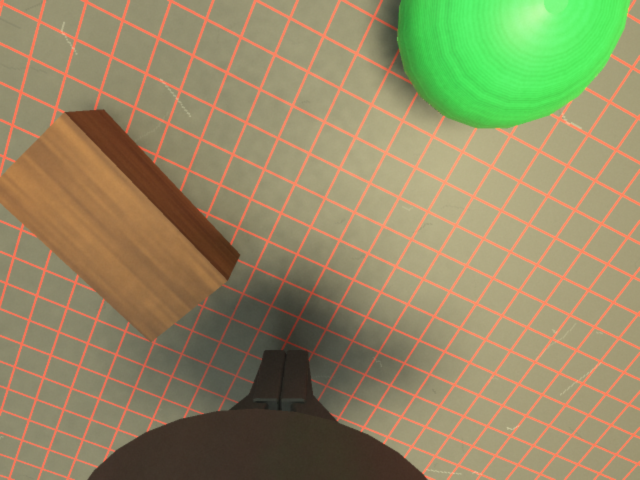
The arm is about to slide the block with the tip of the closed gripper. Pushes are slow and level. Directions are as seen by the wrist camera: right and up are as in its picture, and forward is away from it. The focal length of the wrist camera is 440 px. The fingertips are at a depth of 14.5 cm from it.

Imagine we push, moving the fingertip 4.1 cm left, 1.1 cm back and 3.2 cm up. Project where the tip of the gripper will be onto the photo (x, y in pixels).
[150, 280]

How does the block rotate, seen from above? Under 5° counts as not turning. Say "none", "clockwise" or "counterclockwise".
clockwise
